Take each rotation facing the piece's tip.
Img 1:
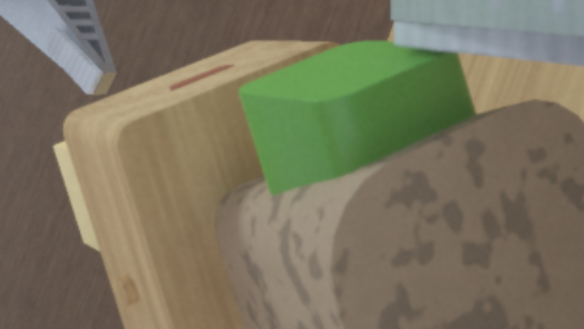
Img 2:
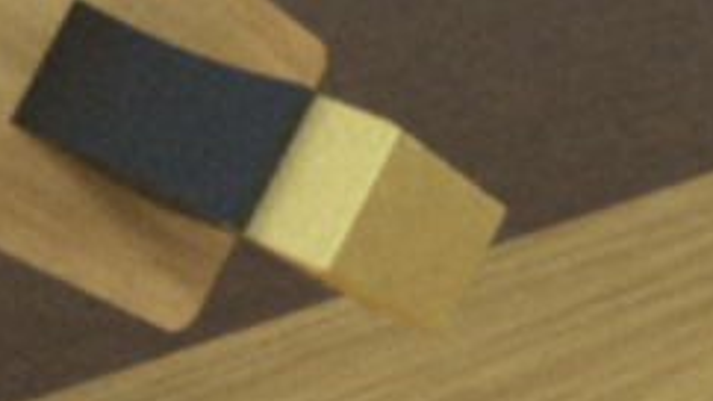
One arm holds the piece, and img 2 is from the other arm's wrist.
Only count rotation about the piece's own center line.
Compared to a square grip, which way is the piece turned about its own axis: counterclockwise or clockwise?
Clockwise
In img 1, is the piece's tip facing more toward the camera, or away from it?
Away
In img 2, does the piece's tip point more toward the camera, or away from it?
Toward
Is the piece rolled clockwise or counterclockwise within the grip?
Clockwise
